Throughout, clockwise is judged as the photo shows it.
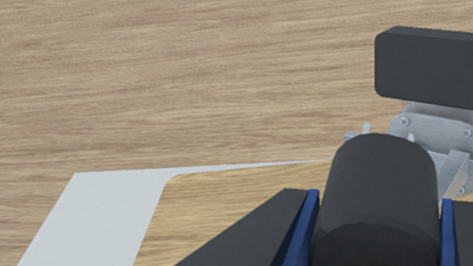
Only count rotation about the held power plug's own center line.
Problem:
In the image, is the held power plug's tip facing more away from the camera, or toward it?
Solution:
Away
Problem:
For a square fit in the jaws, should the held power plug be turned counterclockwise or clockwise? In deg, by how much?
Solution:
13° counterclockwise
